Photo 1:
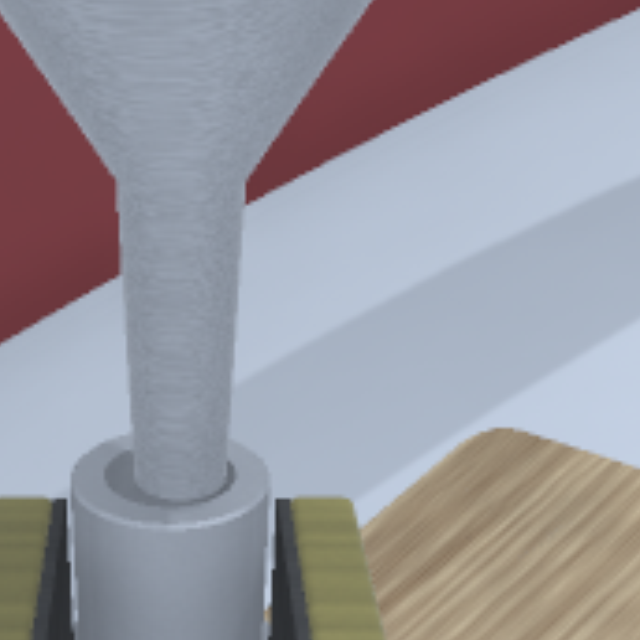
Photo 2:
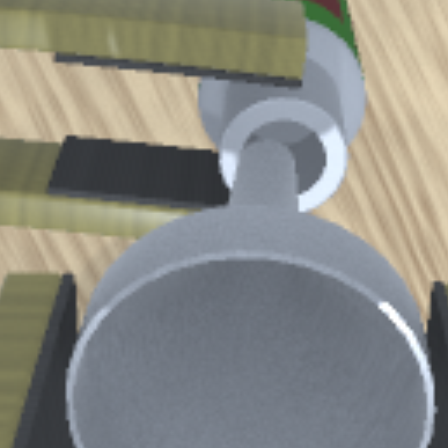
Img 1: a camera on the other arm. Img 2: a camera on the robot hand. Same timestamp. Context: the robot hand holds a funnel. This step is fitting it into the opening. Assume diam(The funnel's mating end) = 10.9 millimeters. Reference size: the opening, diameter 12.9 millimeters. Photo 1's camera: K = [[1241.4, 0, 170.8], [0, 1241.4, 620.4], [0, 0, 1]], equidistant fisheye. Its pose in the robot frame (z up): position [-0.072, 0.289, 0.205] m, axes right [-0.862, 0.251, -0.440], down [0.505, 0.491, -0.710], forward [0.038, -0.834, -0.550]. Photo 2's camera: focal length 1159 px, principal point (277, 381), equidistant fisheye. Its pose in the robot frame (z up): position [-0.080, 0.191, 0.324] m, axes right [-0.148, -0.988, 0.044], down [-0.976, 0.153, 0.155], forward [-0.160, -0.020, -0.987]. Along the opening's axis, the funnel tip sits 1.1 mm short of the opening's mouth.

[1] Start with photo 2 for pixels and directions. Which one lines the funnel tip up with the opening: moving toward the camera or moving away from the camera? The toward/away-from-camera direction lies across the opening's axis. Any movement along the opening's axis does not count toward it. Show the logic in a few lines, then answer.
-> Photo 2: leading end at (266, 166), opening at (283, 159)
Photo 1: leading end at (180, 475), opening at (169, 473)
Let g be the gap along the axis, d the offset away from photo 2's camera, and s the offset to the right in photo 2
s ≈ -2.6 mm
In photo 2 it looks 1.0 mm out along the axis: 0.4 g + 0.91 d + 0.02 s = 1.0
In photo 1 it looks -0.3 mm out along the axis: 0.87 g + 0.07 d + 0.49 s = -0.3
Solving: g = 1.1 mm, d = 0.7 mm
So: toward
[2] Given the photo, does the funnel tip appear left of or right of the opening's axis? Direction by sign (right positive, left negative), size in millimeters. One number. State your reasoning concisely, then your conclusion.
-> Leading end at (266, 166), opening at (283, 159)
Gap along the axis ≈ 1.1 mm
Pushed straight in, it lands at (266, 163)
Its miss has a component of 17.4 px left
Scale that way ≈ 6.63 px/mm
Offset = 17.4 / 6.63 = 2.6 mm
So: -2.6
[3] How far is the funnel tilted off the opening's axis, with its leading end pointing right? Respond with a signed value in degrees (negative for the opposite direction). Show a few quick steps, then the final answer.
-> Leading end at (266, 166)
50 mm back along its center line: (253, 347)
If it were straight, that would be at (265, 348)
The difference has a component of 11.3 px left
At about 8.86 px/mm, that's 11.3 / 8.86 = 1.3 mm
Its rear end leans asin(1.3 / 50) = 1° that way, so its leading end points right
So: +1
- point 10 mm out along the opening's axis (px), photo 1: (169, 380)
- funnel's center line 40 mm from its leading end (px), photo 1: (181, 58)
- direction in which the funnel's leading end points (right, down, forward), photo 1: [0.00, 0.79, 0.61]
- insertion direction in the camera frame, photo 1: [0.00, 0.81, 0.59]
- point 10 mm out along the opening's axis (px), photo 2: (284, 187)
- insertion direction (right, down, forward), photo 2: [-0.01, -0.57, 0.82]
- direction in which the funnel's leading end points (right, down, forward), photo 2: [0.02, -0.57, 0.82]
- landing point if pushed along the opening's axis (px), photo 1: (180, 486)
